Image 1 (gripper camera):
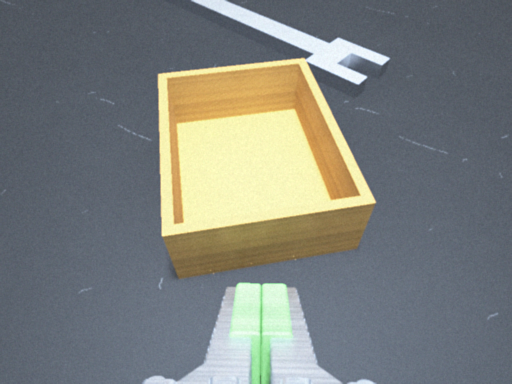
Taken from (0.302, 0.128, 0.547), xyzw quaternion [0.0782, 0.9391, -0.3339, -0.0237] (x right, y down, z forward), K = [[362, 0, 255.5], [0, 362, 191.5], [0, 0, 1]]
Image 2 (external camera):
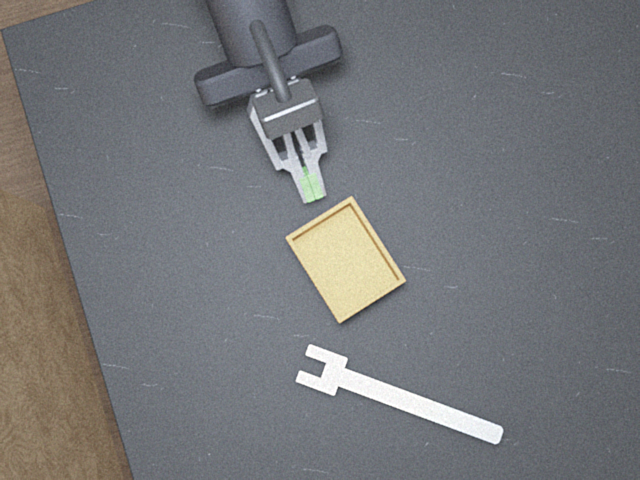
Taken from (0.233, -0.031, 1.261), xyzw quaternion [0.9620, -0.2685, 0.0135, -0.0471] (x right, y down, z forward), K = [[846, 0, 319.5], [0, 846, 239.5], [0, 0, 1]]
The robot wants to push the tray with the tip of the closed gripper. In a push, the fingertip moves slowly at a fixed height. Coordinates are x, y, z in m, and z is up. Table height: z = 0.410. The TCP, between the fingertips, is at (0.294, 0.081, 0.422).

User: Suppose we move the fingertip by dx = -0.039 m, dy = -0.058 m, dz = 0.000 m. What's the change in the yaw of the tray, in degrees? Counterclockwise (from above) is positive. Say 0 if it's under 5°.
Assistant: 26

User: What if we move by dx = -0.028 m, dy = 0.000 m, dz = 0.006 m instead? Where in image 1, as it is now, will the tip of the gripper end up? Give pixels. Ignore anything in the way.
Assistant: (341, 291)
